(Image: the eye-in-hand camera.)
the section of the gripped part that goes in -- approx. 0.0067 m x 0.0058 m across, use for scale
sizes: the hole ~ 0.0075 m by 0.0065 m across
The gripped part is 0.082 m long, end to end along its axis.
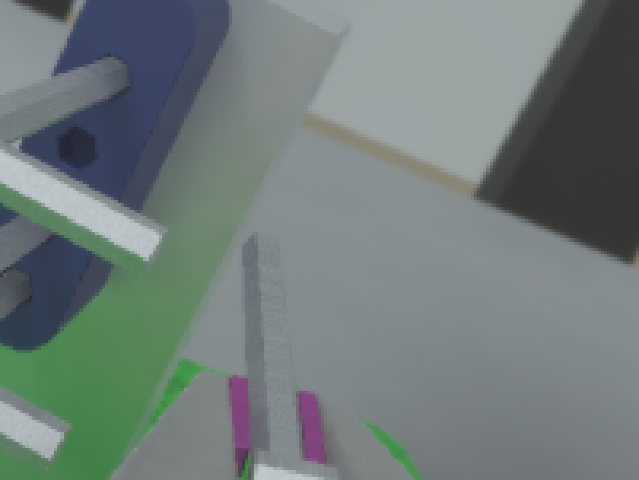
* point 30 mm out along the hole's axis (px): x=17, y=182
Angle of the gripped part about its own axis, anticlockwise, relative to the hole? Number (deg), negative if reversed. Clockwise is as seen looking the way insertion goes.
12
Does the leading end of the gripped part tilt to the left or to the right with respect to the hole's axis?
left
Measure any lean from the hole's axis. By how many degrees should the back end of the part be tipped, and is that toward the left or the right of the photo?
10°, toward the left.
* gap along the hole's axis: 8.3 mm
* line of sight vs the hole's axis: 19°
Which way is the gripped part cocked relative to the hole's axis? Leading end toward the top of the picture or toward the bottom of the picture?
up
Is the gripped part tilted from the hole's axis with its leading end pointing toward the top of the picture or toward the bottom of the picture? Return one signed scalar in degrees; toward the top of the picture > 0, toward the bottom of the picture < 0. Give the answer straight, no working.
5
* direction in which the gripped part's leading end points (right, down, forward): [0.00, -0.31, 0.95]
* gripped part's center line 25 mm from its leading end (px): x=265, y=304
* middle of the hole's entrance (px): x=76, y=149
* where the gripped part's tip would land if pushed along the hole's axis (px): x=269, y=238
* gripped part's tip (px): x=261, y=249
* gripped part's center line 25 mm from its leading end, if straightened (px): x=234, y=290
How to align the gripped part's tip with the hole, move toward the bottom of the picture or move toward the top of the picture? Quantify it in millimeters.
14.2 mm up
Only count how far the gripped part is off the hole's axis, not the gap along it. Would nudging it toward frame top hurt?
No
